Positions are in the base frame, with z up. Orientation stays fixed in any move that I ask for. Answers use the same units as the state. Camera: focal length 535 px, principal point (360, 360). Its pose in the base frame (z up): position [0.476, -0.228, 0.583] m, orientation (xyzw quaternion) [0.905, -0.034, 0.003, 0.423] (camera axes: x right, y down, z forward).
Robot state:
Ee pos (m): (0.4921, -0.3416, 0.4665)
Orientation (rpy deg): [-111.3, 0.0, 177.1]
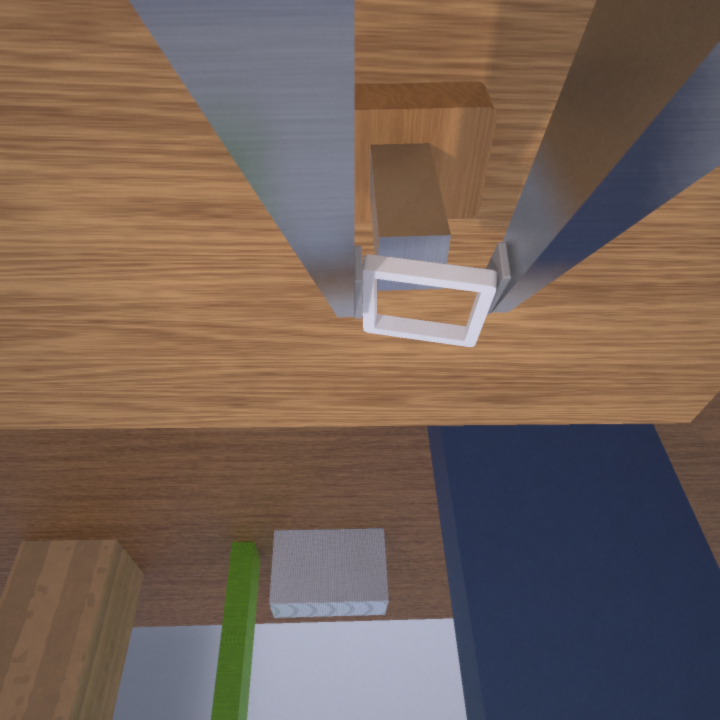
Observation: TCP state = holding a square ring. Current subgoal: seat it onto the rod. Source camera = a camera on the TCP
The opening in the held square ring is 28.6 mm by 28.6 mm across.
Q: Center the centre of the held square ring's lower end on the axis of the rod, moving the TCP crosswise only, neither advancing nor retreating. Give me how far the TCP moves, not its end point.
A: (-0.0009, -0.0101, 0.0000)
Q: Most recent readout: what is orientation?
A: [-111.3, 0.0, 177.1]
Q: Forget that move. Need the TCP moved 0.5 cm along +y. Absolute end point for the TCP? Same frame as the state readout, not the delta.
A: (0.4921, -0.3366, 0.4665)
